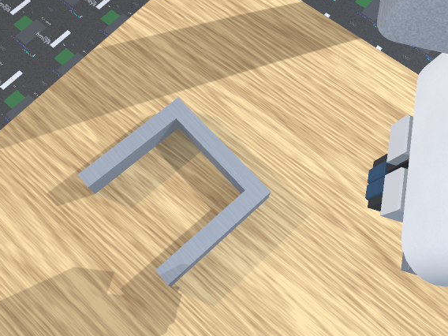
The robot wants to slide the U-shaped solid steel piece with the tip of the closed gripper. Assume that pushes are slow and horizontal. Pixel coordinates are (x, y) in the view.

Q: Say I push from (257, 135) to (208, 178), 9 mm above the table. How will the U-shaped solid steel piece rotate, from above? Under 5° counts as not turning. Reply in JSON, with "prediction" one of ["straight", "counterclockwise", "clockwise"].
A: {"prediction": "clockwise"}
